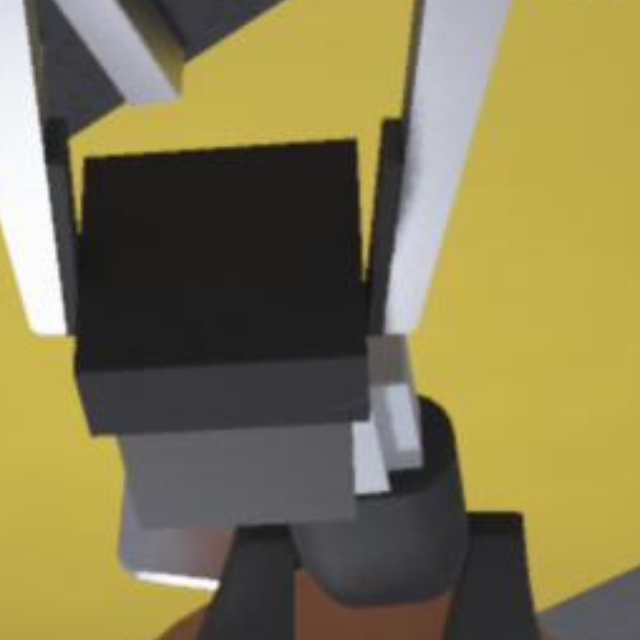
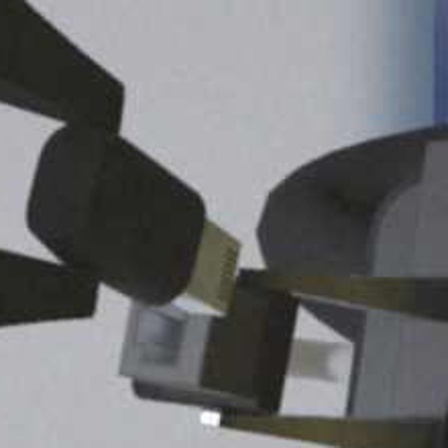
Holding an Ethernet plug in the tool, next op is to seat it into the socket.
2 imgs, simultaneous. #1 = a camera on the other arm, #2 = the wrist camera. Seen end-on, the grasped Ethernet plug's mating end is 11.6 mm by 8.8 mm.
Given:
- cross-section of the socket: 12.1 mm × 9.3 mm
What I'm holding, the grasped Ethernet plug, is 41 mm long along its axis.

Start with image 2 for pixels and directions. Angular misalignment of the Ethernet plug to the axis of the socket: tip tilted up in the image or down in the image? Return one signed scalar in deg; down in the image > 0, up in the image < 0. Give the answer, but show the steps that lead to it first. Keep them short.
Tip at (216, 278)
30 mm back along its center line: (109, 210)
If it were straight, that would be at (95, 231)
The difference has a component of 23.7 px up in the image
At about 7.61 px/mm, that's 23.7 / 7.61 = 3.1 mm
Its rear end leans asin(3.1 / 30) = 6° that way, so its tip points down in the image
=> 6
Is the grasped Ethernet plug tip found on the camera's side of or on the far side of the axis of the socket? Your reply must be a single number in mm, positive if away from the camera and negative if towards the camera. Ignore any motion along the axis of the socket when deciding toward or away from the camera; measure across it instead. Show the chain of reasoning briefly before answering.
Tip at (216, 278), socket at (165, 328)
Gap along the axis ≈ 4.9 mm
Pushed straight in, it lands at (232, 285)
Its miss has a component of 48.5 px towards the camera
Scale that way ≈ 5.04 px/mm
Offset = 48.5 / 5.04 = 9.6 mm
=> -9.6
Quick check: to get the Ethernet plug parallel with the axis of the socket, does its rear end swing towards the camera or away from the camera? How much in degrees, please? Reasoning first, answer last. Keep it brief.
If it were straight, the Ethernet plug would be seen about 35° from end-on
It's seen about 34° from end-on
Its rear end leans 35 - 34 = 1° towards the camera, so its tip points away from the camera
=> 1° away
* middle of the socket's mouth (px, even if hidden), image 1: (247, 440)
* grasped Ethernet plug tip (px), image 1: (339, 358)
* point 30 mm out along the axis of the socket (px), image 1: (273, 612)
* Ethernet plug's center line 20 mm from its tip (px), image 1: (367, 470)
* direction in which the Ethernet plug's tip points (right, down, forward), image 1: [-0.19, -0.41, -0.89]
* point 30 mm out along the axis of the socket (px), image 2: (46, 291)
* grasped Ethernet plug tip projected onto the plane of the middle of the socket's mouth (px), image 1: (337, 324)
